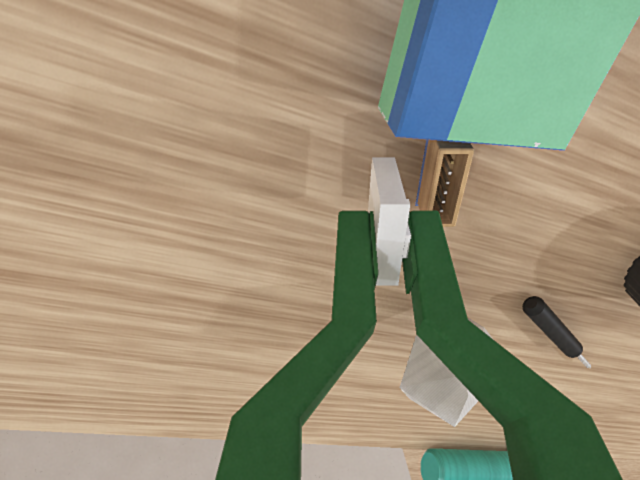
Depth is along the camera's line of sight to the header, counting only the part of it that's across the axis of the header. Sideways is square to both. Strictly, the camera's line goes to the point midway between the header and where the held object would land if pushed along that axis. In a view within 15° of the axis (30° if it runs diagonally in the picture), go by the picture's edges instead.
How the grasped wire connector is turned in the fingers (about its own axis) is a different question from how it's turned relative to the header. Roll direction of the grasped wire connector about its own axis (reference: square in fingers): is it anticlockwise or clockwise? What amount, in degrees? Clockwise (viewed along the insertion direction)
0°
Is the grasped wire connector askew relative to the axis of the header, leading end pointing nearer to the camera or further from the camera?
further
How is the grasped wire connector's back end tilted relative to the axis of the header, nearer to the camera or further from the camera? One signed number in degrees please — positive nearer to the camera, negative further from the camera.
2
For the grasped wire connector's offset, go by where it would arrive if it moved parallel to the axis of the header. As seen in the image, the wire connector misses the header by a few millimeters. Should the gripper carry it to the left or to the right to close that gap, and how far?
To the right, 17 mm
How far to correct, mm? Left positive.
-17 mm
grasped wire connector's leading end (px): (379, 193)
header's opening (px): (447, 191)
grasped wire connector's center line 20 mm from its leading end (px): (388, 240)
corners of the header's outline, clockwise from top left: (443, 154), (468, 154), (451, 224), (429, 224)
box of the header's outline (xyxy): [429, 154, 468, 224]
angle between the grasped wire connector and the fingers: 20°
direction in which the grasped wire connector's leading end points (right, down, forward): [0.01, -0.61, 0.79]
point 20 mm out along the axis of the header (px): (467, 240)
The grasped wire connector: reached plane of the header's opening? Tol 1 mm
yes
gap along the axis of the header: 1 mm
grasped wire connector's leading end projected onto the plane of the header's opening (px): (379, 192)
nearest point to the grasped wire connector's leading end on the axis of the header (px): (448, 192)
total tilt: 3°
